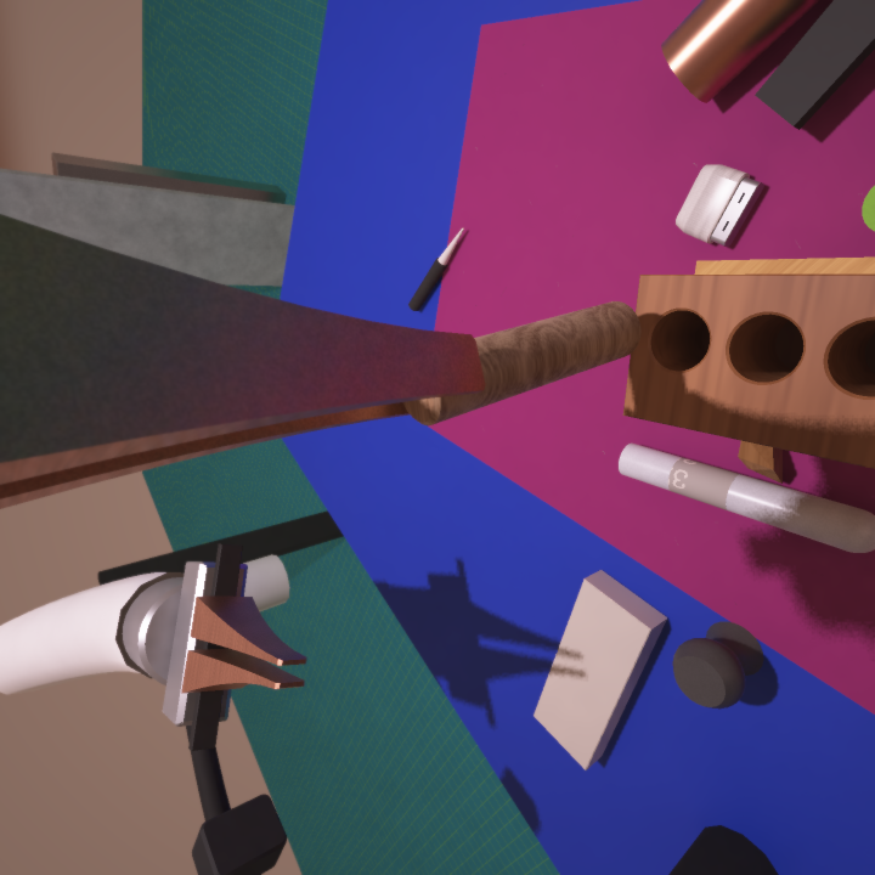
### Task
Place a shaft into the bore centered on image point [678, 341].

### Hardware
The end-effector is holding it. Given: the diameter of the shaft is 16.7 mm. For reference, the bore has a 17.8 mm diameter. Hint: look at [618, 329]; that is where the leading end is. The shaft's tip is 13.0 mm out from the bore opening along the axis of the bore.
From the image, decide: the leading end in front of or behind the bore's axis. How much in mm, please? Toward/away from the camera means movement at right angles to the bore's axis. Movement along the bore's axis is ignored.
11.5 mm behind
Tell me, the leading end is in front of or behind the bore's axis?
behind
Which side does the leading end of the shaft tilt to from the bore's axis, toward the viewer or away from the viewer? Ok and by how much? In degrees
6° toward
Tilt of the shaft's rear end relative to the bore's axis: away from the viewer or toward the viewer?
away
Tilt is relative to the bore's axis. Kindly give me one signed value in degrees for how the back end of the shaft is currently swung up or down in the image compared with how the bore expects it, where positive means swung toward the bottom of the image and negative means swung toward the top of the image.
+9°
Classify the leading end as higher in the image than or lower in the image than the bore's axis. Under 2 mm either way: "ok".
higher
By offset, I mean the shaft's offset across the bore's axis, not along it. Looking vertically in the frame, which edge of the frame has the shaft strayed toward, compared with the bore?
The top edge
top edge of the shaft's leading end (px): [616, 304]
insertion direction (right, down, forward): [0.77, -0.15, 0.62]
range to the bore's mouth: 17.6 cm
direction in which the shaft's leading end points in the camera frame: [0.81, -0.30, 0.51]
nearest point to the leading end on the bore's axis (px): [655, 342]
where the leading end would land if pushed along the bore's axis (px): [642, 328]
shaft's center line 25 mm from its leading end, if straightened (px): [566, 331]
